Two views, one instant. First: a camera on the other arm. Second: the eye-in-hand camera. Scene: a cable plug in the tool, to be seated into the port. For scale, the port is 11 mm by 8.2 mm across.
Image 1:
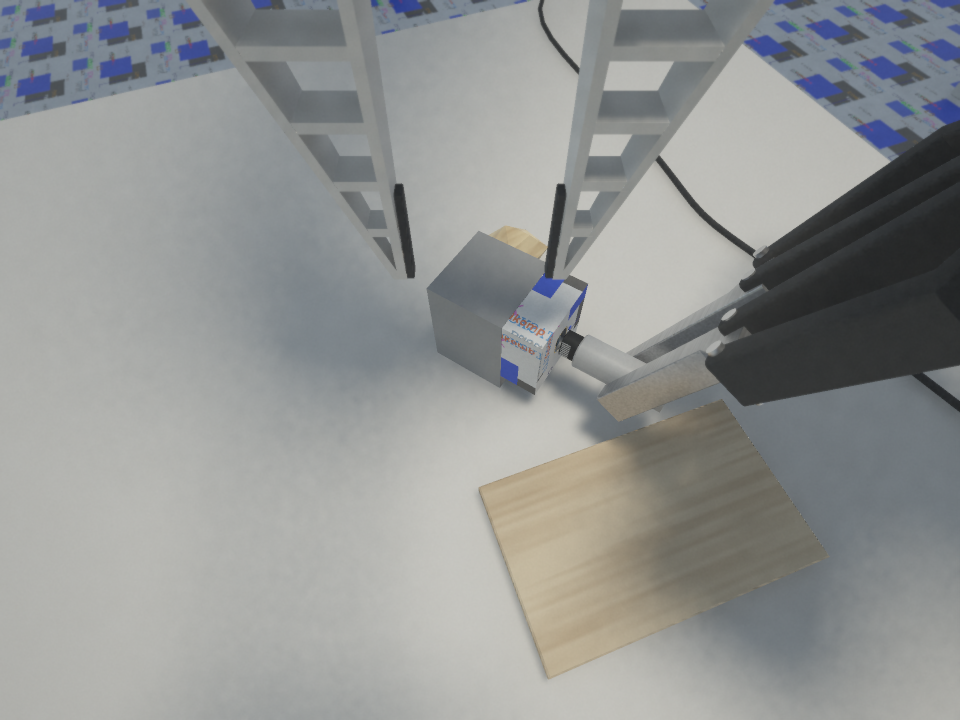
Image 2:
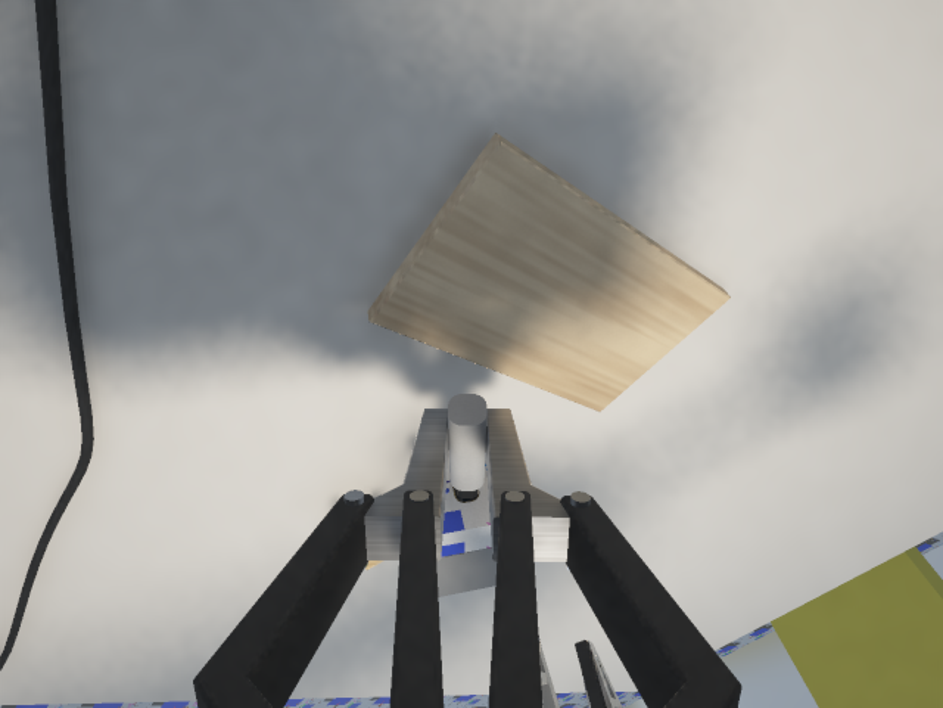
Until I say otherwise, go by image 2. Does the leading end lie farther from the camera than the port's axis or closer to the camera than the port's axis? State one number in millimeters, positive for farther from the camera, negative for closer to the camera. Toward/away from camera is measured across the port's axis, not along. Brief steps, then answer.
Image 2: leading end at (467, 486), port at (465, 487)
Image 1: leading end at (564, 341), port at (560, 340)
Let g be the gap along the axis, d the offset away from image 2's camera, and s the offset to the right in image 2
s ≈ 0.6 mm
In image 2 it looks 0.4 mm out along the axis: 0.54 g + 0.84 d = 0.4
In image 1 it looks 1.4 mm out along the axis: 0.98 g + 0.13 d - 0.13 s = 1.4
Solving: g = 1.6 mm, d = -0.5 mm
Answer: -0.5

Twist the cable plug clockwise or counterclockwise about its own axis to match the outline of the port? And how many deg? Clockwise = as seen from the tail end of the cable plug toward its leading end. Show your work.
Across its leading end, its midline runs from (456, 486) to (477, 486)
Matched to the port, that would run from (456, 488) to (477, 484)
So it's rolled about 12° clockwise
Answer: counterclockwise, 12°
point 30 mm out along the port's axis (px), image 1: (632, 377)
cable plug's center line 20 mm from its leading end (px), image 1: (611, 366)
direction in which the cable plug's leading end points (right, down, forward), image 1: [-0.83, -0.47, 0.30]
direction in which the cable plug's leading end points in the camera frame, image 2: [0.00, 0.71, 0.70]
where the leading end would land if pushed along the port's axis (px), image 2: (467, 489)
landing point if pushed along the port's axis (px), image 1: (560, 339)
